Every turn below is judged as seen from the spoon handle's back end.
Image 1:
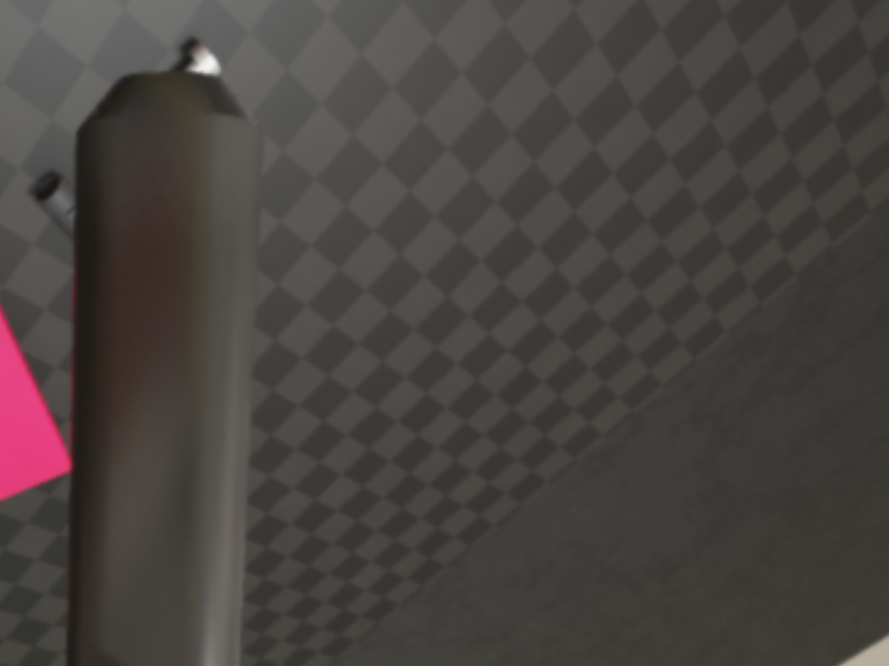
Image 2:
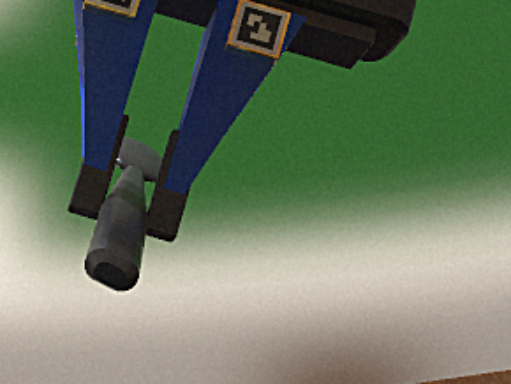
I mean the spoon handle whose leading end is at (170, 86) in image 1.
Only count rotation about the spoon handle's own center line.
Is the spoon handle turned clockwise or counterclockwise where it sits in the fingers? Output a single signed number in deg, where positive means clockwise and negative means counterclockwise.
-11

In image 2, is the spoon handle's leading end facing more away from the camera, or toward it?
toward

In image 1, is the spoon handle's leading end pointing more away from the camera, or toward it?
away
